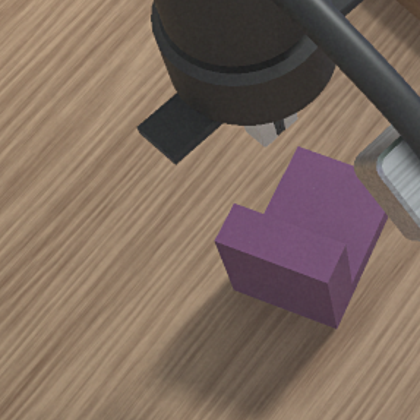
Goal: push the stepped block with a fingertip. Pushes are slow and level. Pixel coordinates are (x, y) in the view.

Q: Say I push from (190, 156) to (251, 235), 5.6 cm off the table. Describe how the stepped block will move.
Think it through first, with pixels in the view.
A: In the view, it goes mostly down.
The center of mass is at (302, 248). Projected to the push's height, it's at (295, 220).
The push's line passes left of the center of mass.
Pushing down, left of the center of mass, turns it counterclockwise.
Answer: It slides, and turns counterclockwise by about 20° (seen from above).
